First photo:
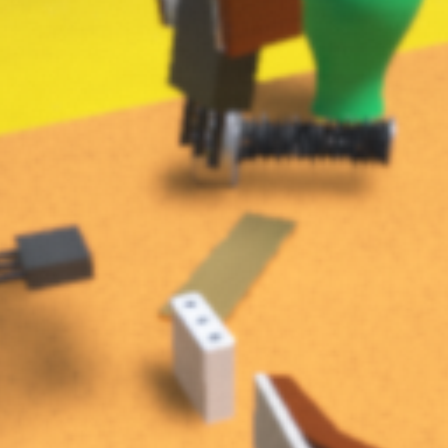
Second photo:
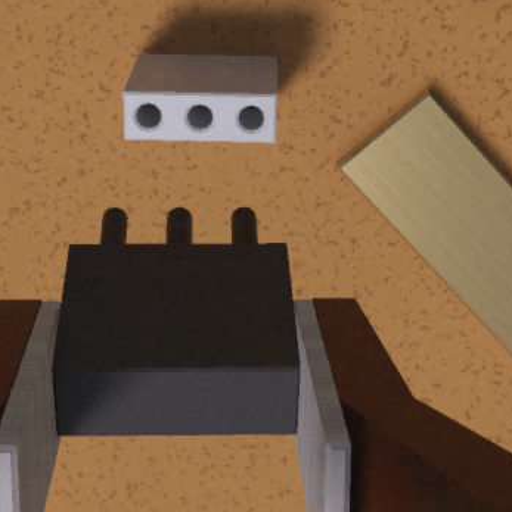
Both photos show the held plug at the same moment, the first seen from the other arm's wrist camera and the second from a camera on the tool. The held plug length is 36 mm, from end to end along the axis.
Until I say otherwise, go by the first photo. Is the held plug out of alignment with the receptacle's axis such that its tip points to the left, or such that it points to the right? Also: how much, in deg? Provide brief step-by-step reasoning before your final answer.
Tip at (198, 155)
20 mm back along its center line: (211, 62)
If it were straight, that would be at (196, 64)
The difference has a component of 15.6 px to the right
At about 4.85 px/mm, that's 15.6 / 4.85 = 3.2 mm
Its back end leans asin(3.2 / 20) = 9° that way, so its tip points to the left
Answer: Left, 9 degrees
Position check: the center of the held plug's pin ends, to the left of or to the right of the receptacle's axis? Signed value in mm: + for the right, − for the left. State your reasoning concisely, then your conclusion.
Tip at (198, 155), receptacle at (201, 319)
Gap along the axis ≈ 43.9 mm
Pushed straight in, it lands at (201, 319)
Its miss has a component of 0.1 px to the right
Scale that way ≈ 3.96 px/mm
Offset = 0.1 / 3.96 = 0.0 mm
Answer: 0.0
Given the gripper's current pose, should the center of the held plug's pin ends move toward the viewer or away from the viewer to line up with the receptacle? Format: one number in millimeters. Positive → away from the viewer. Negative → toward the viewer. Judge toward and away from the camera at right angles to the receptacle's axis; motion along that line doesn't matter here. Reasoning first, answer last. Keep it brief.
The first photo: tip at (198, 155), receptacle at (201, 319)
The second photo: tip at (179, 217), receptacle at (199, 117)
Let g be the gap along the axis, d the offset away from the first photo's camera, and s the offset to the right in the first photo
s ≈ 0.0 mm
In the first photo it looks 36.0 mm out along the axis: 0.82 g + 0.57 d = 36.0
In the second photo it looks -0.1 mm across the axis (right is positive): 0.98 d - 0.2 s = -0.1
Solving: g = 44.0 mm, d = -0.1 mm
Answer: 0.1
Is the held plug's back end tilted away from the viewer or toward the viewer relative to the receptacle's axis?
Away
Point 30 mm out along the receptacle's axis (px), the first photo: (199, 212)
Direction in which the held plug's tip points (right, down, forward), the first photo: [-0.10, 0.88, 0.46]
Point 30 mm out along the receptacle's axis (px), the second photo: (187, 181)
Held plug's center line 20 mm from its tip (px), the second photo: (178, 312)
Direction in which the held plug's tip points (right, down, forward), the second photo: [-0.02, -0.53, 0.85]
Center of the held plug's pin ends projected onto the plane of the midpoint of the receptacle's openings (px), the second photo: (199, 117)
